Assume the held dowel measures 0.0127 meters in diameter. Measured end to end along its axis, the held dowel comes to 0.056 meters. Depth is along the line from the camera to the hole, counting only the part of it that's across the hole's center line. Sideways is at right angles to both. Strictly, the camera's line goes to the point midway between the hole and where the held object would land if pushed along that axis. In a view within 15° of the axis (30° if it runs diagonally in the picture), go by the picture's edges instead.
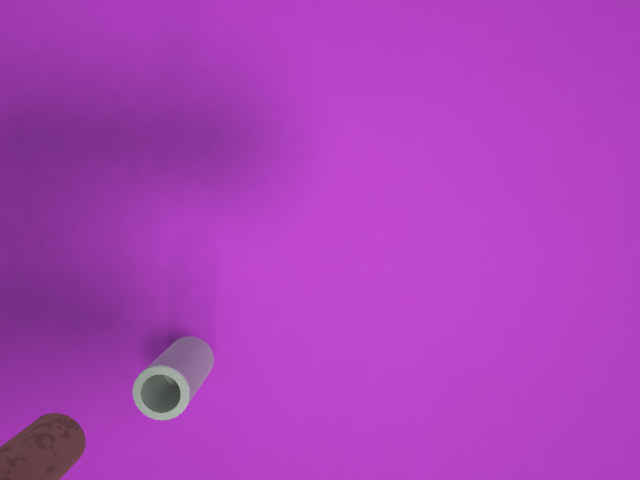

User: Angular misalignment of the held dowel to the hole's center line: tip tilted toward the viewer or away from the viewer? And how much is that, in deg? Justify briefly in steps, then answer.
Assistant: Tip at [57, 440]
10 mm back along its center line: [18, 474]
If it were straight, that would be at [19, 473]
The difference has a component of 1.2 px away from the viewer
At about 4.8 px/mm, that's 1.2 / 4.8 = 0.2 mm
Its rear end leans asin(0.2 / 10) = 1° that way, so its tip points toward the viewer
=> 1° toward

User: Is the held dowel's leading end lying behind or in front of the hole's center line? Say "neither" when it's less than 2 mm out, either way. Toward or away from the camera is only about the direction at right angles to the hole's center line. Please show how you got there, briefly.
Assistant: Tip at [57, 440], hole at [160, 393]
Gap along the axis ≈ 35.9 mm
Pushed straight in, it lands at [139, 368]
Its miss has a component of 4.4 px toward the viewer
Scale that way ≈ 2.98 px/mm
Offset = 4.4 / 2.98 = 1.5 mm
=> neither

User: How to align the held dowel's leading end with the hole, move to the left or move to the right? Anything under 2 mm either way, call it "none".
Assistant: Right
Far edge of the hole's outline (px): [147, 407]
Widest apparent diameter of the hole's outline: 40 px
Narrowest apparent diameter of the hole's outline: 38 px
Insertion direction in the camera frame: [0.00, -0.09, 1.00]
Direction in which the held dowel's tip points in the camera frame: [0.02, -0.11, 0.99]
